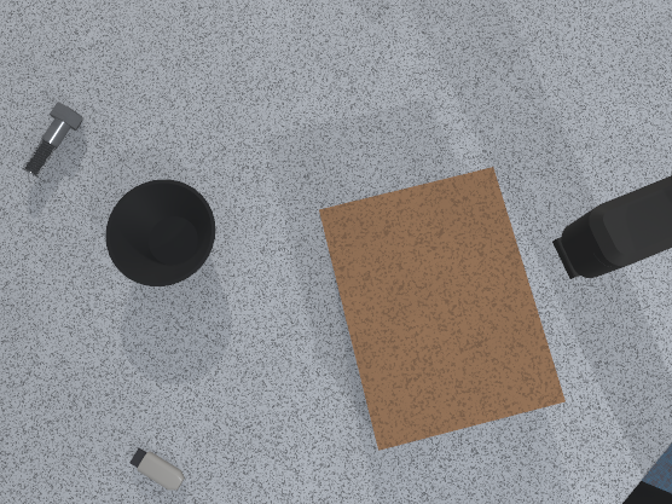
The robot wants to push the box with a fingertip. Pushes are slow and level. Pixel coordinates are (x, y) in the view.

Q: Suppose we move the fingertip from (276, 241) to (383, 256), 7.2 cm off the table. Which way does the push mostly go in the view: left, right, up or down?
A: right

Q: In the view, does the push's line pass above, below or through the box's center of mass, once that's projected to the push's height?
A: Above it

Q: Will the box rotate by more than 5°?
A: Yes.
